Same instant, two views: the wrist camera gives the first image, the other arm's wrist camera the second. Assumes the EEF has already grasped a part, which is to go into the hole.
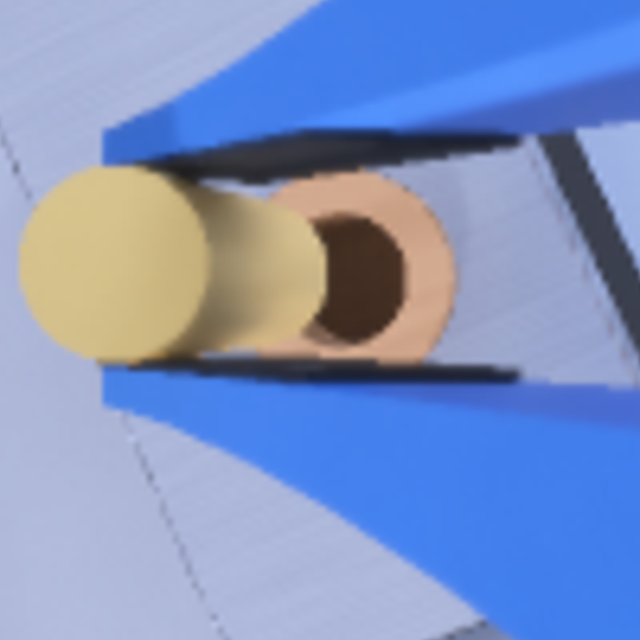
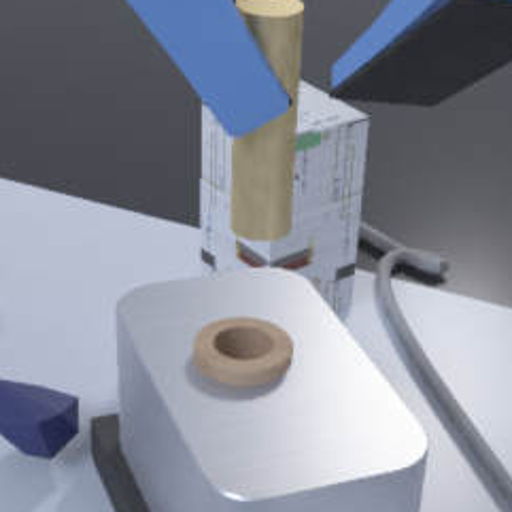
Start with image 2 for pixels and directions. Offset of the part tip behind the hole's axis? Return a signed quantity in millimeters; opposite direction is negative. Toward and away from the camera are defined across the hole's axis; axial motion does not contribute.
-0.3
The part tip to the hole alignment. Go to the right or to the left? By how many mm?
2.8 mm left
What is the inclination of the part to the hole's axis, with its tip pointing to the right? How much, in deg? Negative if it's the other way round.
0
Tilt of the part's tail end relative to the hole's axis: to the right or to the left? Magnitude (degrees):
0°
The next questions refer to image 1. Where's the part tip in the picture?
(254, 273)
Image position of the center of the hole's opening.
(340, 280)
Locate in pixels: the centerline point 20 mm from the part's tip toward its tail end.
(204, 270)
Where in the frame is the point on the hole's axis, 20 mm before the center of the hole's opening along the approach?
(305, 277)
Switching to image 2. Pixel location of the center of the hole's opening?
(243, 342)
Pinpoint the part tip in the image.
(260, 226)
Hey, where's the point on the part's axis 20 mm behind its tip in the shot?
(264, 139)
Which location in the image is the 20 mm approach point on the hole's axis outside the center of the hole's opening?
(246, 266)
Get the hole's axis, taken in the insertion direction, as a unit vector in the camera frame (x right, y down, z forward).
[-0.06, 0.80, 0.59]
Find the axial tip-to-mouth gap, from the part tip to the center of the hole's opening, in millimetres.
29.9
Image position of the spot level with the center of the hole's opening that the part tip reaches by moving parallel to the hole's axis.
(255, 344)
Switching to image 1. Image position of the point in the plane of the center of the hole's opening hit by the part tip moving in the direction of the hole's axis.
(312, 278)
